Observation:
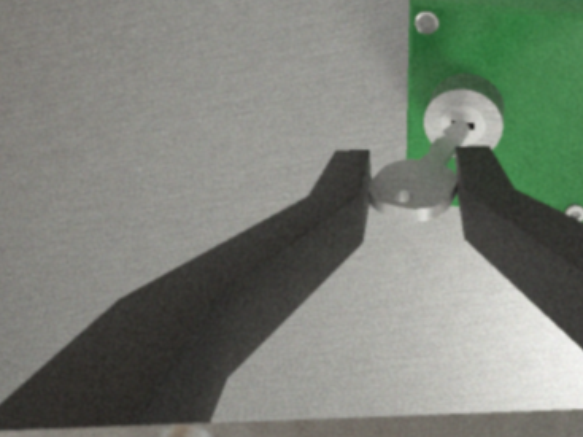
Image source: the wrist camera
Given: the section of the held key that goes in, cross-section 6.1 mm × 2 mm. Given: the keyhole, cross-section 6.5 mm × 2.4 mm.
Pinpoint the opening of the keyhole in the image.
[462, 125]

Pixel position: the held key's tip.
[462, 123]

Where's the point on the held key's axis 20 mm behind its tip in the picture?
[434, 160]

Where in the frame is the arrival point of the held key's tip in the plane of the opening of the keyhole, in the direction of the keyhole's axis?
[462, 120]

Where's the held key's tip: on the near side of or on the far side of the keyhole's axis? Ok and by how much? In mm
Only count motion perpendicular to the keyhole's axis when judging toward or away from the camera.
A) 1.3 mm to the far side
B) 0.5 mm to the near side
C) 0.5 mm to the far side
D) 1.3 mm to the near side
D

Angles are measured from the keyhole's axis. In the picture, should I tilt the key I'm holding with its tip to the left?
Yes

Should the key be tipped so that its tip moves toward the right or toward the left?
Its tip should move toward the left.
